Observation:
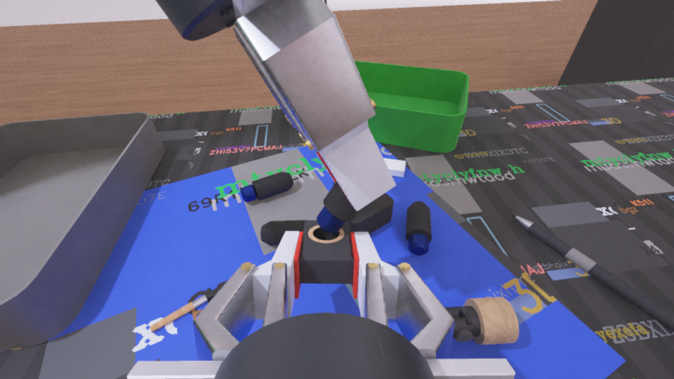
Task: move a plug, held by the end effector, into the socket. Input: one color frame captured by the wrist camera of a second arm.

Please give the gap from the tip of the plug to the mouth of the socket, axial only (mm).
3.6 mm
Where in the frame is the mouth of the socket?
x=326, y=233
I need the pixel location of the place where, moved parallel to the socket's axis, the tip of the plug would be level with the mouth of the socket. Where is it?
x=325, y=231
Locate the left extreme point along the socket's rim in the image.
x=312, y=233
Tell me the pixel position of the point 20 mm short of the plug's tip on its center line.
x=343, y=201
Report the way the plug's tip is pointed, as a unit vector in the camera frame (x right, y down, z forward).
[-0.54, 0.76, 0.35]
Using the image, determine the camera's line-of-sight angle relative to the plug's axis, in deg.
62°
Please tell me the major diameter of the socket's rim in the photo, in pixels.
27 px
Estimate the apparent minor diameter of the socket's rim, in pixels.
14 px
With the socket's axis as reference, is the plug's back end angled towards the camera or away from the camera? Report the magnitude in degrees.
Towards, 3°
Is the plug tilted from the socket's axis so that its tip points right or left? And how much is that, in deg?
Left, 31°
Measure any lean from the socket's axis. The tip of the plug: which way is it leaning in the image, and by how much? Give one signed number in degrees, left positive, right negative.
31°
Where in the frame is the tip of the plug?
x=325, y=226
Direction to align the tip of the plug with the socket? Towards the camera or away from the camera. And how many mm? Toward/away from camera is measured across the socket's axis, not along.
Towards, 1.6 mm
